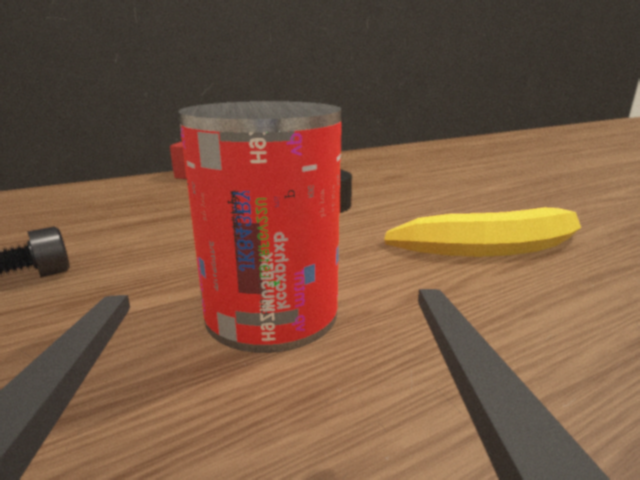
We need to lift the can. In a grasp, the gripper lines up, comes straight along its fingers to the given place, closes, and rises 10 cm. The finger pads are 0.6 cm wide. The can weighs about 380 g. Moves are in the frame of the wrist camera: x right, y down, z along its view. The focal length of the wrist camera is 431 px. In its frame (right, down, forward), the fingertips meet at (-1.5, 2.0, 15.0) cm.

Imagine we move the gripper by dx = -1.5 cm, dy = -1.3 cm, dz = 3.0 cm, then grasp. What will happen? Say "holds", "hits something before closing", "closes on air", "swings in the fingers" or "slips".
closes on air

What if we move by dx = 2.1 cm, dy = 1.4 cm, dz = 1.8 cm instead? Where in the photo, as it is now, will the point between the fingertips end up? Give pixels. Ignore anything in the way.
(334, 327)

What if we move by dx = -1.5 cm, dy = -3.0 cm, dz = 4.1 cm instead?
(251, 217)

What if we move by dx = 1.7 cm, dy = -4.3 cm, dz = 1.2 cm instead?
(324, 179)

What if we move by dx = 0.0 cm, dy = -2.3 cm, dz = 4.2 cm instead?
(285, 233)
